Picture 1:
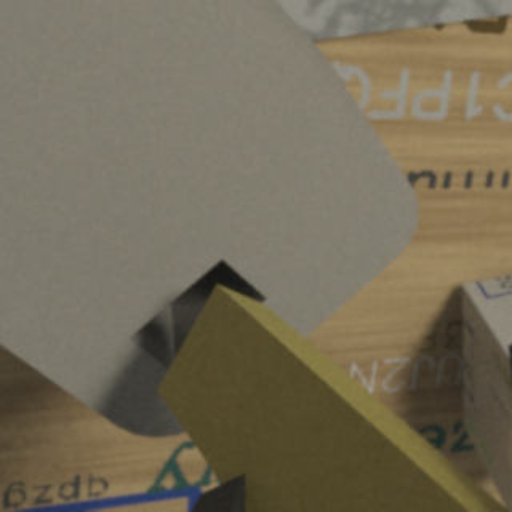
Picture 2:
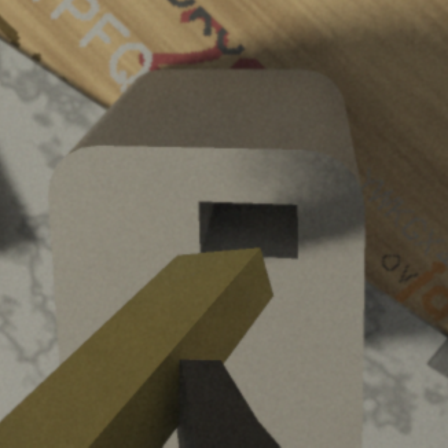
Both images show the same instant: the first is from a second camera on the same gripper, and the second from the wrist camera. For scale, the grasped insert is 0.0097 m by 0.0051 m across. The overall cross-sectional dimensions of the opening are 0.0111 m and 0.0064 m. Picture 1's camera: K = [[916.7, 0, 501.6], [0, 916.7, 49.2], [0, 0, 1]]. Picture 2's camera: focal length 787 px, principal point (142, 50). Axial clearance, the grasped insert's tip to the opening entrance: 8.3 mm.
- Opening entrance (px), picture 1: (199, 318)
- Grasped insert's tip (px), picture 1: (212, 346)
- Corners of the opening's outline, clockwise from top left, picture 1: (128, 338), (222, 258), (267, 298), (177, 375)
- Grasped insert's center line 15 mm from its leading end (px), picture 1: (276, 415)
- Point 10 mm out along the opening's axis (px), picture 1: (208, 382)
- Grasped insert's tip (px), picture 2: (224, 274)
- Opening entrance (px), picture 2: (247, 229)
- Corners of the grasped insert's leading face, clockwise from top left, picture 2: (177, 254), (260, 247), (273, 295), (190, 299)
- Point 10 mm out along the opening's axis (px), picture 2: (241, 270)
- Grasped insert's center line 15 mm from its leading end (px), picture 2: (157, 349)
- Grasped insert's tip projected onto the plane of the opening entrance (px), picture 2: (231, 241)
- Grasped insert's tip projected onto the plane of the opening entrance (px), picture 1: (204, 295)
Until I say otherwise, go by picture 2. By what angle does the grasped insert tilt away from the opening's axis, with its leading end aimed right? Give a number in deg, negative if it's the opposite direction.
17
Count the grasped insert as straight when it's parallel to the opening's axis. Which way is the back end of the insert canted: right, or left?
It's canted left.
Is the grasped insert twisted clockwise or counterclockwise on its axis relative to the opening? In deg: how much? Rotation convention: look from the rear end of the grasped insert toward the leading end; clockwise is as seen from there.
15 degrees counterclockwise
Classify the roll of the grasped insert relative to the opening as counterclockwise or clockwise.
Counterclockwise
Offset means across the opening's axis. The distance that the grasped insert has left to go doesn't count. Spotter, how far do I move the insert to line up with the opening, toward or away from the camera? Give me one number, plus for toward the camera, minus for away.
+1.7 mm
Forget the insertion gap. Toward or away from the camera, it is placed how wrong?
Too far away from the camera
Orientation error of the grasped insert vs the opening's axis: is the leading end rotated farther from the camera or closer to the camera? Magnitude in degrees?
4 degrees closer
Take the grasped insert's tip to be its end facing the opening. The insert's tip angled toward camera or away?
toward
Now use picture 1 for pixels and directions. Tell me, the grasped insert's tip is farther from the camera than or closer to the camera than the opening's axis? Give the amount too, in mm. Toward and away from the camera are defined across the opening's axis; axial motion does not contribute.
2.2 mm closer
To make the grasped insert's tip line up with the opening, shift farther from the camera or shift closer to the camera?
Farther
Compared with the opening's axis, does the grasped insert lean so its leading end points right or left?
Left
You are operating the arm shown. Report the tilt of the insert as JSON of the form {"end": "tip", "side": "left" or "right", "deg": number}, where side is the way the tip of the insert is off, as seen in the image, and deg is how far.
{"end": "tip", "side": "left", "deg": 14}
